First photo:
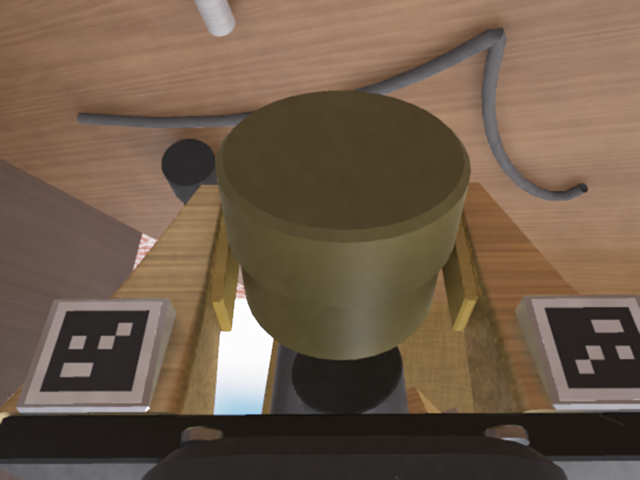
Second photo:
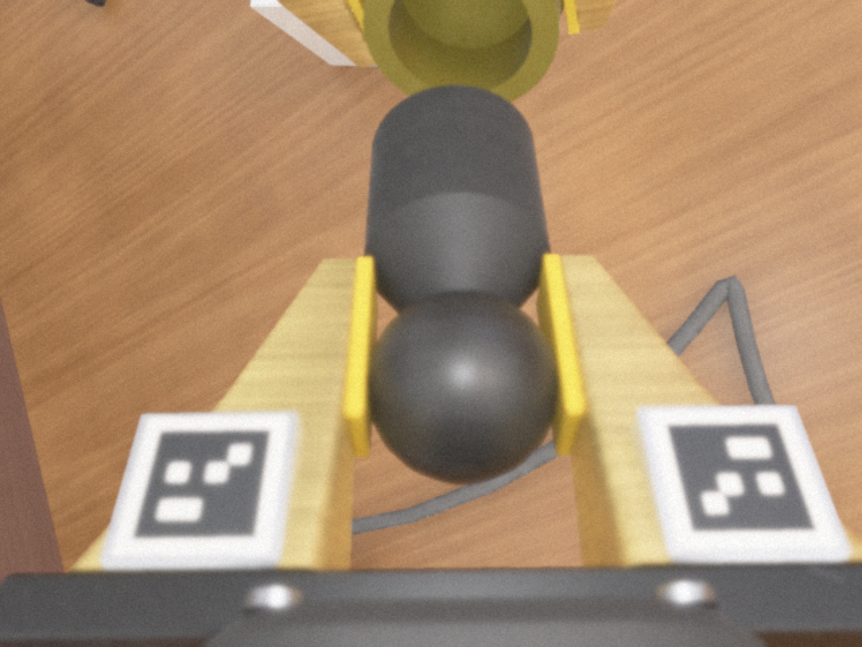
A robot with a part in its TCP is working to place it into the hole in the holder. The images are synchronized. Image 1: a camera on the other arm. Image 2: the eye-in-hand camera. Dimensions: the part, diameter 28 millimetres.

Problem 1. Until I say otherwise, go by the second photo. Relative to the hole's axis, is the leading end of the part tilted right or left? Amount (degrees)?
left, 7 deg
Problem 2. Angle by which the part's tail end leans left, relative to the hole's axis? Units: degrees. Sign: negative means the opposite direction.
-7
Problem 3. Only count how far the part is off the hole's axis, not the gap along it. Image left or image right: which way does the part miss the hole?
Image right
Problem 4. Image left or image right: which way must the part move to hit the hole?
Image left
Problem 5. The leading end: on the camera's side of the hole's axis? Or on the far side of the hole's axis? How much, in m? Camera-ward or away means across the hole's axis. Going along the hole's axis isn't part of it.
camera's side, 0.0006 m
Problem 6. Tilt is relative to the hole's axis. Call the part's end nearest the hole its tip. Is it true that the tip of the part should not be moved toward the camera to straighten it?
No
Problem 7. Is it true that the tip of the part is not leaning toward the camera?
Yes
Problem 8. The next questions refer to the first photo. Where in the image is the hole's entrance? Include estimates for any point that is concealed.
(338, 279)
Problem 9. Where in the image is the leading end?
(345, 364)
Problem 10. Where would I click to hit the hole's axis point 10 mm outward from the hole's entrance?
(337, 310)
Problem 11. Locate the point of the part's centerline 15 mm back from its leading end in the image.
(353, 399)
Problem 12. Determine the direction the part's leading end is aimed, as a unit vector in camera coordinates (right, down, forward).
[-0.17, -0.77, -0.62]
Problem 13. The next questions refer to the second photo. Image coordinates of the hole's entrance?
(459, 35)
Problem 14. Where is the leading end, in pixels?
(452, 155)
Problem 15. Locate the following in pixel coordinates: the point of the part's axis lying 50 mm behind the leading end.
(462, 403)
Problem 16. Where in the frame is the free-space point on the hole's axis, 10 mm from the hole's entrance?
(453, 69)
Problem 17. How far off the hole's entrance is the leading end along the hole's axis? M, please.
0.0322 m
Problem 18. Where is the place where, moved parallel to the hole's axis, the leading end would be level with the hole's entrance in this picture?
(472, 34)
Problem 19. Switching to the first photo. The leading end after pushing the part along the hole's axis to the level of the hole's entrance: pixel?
(350, 278)
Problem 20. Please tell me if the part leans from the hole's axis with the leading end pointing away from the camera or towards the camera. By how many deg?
away, 4 deg
